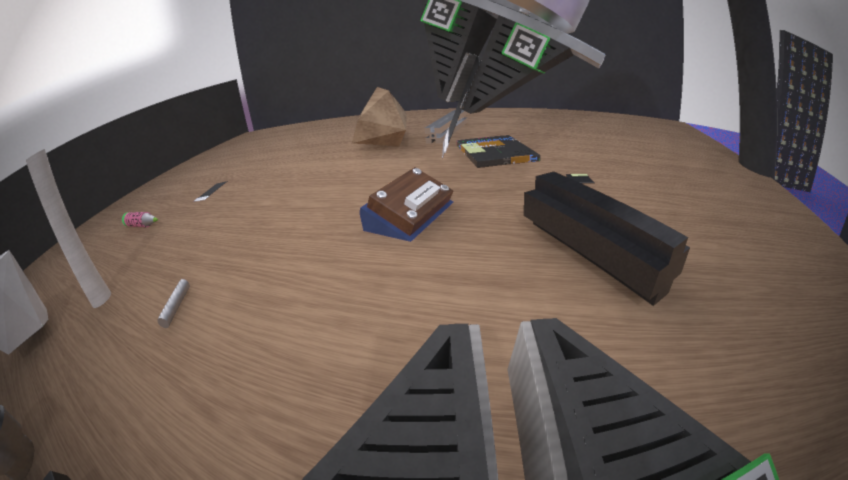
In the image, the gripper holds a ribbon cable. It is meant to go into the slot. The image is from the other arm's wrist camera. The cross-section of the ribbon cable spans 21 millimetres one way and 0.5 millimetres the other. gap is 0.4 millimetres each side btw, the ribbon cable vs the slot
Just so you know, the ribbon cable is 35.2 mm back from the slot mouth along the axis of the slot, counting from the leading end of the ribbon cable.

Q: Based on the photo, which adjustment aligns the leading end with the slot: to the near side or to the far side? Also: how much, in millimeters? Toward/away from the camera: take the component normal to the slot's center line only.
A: 3.3 mm to the far side

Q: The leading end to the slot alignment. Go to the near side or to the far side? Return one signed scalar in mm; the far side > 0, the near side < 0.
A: +3.3

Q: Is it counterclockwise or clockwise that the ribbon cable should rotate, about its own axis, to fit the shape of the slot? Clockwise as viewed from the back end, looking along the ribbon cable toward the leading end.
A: clockwise

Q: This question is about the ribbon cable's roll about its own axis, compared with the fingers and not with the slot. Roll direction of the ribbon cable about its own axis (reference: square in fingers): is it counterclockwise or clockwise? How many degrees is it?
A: 27° counterclockwise

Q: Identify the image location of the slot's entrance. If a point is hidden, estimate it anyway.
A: (423, 192)

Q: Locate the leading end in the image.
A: (443, 150)

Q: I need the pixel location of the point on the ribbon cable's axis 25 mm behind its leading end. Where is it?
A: (457, 112)

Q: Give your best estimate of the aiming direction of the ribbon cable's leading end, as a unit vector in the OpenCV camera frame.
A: [-0.28, 0.68, 0.68]

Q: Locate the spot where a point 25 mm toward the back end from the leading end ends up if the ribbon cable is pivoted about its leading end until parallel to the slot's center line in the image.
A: (457, 112)

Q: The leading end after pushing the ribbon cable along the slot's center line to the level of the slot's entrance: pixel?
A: (425, 196)
